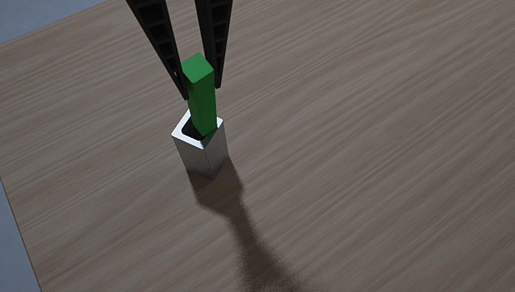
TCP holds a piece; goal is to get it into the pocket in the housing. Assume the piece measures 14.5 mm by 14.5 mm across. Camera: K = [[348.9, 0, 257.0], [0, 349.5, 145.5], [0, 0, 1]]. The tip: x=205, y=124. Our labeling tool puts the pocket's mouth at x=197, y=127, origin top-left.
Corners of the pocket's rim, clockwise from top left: x=192, y=112, x=215, y=122, x=202, y=142, x=179, y=132
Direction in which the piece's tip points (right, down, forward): [-0.09, 0.30, 0.95]
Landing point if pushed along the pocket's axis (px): x=205, y=125
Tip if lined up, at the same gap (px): x=196, y=125
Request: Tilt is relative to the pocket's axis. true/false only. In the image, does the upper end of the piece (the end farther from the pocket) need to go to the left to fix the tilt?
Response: true
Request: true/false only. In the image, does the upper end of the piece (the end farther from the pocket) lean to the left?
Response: false
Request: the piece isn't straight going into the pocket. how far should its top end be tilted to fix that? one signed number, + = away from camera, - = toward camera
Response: +12°
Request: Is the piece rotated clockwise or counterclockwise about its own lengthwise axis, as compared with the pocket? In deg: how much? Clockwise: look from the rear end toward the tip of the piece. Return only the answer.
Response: 24° clockwise
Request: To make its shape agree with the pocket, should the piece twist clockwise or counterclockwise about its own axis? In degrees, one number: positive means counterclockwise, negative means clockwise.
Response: 24
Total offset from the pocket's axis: 6 mm
